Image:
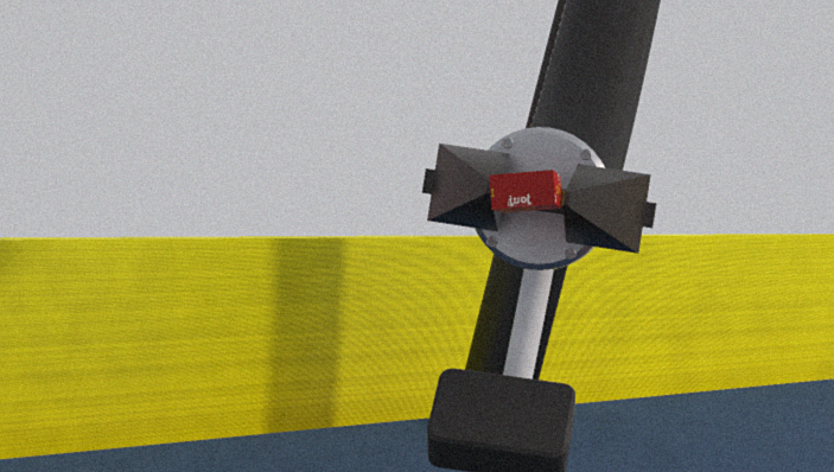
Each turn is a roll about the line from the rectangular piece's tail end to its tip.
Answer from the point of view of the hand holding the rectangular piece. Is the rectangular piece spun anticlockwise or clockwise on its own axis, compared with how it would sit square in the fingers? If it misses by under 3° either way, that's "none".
clockwise

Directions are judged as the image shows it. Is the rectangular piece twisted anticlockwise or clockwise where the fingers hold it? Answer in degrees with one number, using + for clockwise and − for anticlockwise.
-13.3

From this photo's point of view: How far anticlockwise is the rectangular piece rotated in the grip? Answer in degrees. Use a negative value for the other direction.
13.3

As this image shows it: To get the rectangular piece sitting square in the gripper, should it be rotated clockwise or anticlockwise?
clockwise
